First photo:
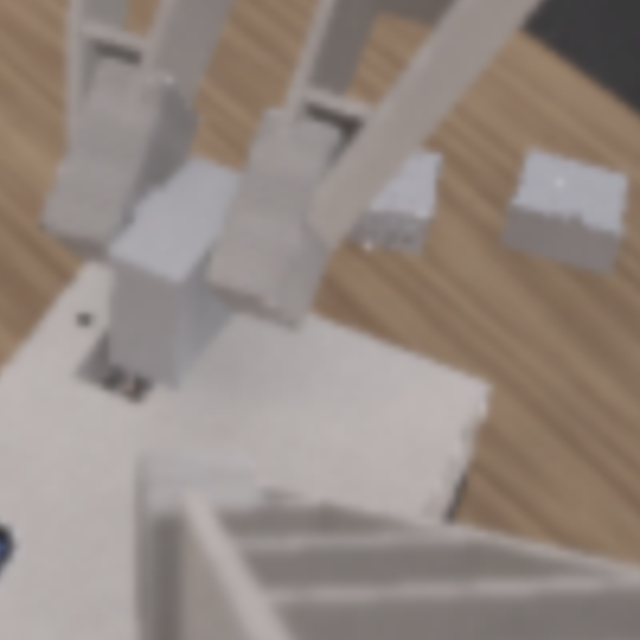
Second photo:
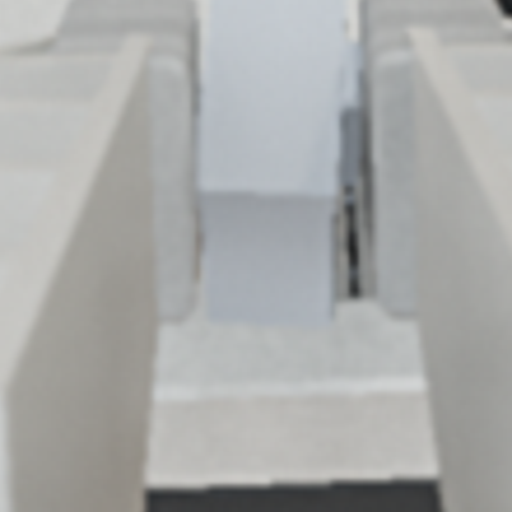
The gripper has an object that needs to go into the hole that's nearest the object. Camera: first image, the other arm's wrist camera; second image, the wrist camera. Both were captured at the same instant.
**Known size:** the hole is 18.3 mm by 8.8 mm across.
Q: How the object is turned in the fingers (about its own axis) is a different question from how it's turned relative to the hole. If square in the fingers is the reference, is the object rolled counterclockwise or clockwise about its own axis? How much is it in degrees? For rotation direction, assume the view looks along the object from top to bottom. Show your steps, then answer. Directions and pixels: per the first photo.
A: Across its bottom, its midline runs from [147, 317] to [211, 344]
Square in the fingers, that would run from [145, 319] to [213, 342]
So it's rolled about 5° clockwise
Answer: Clockwise, 5°

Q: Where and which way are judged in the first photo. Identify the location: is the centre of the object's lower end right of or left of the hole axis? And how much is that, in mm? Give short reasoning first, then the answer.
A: Bottom at [179, 331], hole at [140, 342]
Gap along the axis ≈ 1.2 mm
Pushed straight in, it lands at [178, 339]
Its miss has a component of 36.8 px right
Scale that way ≈ 8.68 px/mm
Offset = 36.8 / 8.68 = 4.2 mm
Answer: Right, 4.2 mm

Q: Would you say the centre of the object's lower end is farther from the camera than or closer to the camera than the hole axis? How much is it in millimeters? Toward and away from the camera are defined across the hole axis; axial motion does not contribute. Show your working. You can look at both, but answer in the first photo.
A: The first photo: bottom at [179, 331], hole at [140, 342]
The second photo: bottom at [278, 216], hole at [327, 188]
Let g be the gap along the axis, d the offset away from the first photo's camera, and s the offset to the right in the first photo
s ≈ 4.2 mm
In the first photo it looks 1.9 mm out along the axis: 0.73 g + 0.68 d - 0.01 s = 1.9
In the second photo it looks -1.6 mm out along the axis: 0.53 g - 0.82 d - 0.24 s = -1.6
Solving: g = 1.2 mm, d = 1.5 mm
Answer: Farther, 1.5 mm

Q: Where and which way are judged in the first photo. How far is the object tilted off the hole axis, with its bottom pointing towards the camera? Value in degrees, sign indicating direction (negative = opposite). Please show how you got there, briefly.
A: Bottom at [179, 331]
10 mm back along its center line: [183, 266]
If it were straight, that would be at [189, 265]
The difference has a component of 1.4 px closer to the camera
At about 5.81 px/mm, that's 1.4 / 5.81 = 0.2 mm
Its top leans asin(0.2 / 10) = 1° that way, so its bottom points farther from the camera
Answer: -1

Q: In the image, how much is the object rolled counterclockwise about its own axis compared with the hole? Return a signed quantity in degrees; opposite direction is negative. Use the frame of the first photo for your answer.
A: -5

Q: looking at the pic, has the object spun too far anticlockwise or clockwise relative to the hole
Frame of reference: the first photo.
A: clockwise

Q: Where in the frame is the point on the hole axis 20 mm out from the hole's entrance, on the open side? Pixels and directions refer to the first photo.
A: [158, 208]

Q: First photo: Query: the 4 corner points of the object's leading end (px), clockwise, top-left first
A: [184, 273], [247, 299], [173, 392], [108, 364]

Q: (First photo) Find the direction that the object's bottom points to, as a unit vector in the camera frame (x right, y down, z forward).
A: [0.04, 0.70, 0.71]

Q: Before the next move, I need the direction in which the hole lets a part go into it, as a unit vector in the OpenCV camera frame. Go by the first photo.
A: [-0.03, 0.71, 0.70]

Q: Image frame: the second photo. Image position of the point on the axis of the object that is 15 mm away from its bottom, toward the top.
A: [274, 88]

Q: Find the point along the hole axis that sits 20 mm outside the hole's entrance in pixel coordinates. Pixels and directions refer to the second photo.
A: [310, 25]

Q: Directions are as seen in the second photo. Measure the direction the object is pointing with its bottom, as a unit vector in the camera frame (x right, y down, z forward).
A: [0.06, 0.66, 0.75]

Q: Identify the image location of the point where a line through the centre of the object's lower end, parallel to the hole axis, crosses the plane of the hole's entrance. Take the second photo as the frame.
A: [279, 225]
